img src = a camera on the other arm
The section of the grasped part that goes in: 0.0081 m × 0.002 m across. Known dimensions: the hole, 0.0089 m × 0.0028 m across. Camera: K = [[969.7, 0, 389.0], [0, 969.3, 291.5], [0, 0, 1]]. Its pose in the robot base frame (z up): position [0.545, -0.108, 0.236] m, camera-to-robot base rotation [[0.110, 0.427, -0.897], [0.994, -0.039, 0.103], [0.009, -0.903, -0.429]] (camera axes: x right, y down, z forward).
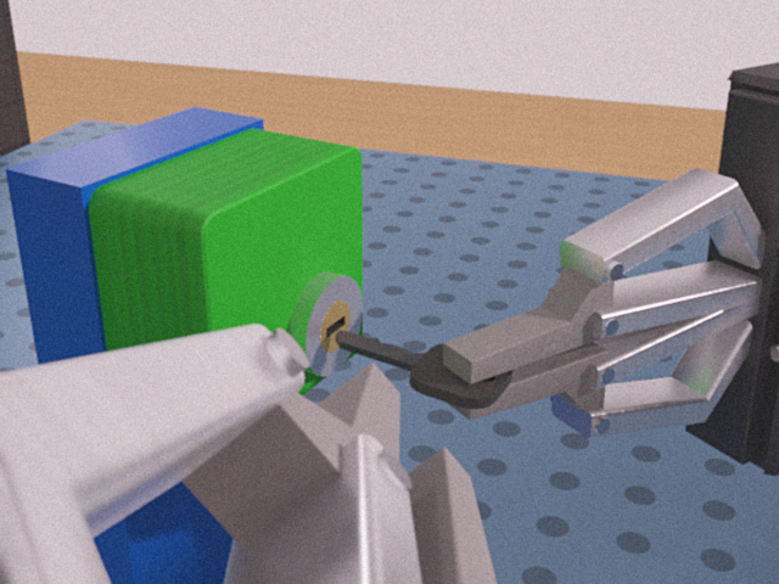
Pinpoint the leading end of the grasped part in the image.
(337, 335)

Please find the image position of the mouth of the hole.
(335, 326)

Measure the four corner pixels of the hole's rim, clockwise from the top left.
(325, 328), (344, 315), (344, 324), (326, 338)

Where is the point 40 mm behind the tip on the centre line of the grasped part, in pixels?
(480, 380)

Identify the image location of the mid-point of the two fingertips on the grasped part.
(456, 381)

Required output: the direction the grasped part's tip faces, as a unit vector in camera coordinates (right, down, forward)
[-0.88, -0.26, 0.41]

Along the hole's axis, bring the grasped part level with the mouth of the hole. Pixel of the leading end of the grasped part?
(329, 332)

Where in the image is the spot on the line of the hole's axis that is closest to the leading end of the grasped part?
(343, 328)

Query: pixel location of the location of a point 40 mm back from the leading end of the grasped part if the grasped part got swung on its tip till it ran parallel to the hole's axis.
(479, 376)

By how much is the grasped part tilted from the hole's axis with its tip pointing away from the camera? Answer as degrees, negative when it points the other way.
-3

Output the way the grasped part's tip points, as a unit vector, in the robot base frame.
[-0.57, -0.82, 0.05]

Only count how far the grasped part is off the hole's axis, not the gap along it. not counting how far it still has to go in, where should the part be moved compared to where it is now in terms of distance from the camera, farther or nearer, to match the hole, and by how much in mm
farther, 1.9 mm

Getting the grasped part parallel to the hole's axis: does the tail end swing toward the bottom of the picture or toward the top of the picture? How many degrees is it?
Up, 1°

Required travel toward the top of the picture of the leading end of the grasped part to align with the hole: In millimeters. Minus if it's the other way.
2.0

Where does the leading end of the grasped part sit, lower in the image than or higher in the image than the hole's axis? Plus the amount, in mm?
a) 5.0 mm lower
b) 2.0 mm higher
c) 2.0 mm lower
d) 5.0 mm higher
c

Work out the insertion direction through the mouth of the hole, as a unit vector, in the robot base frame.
[-0.60, -0.80, 0.00]
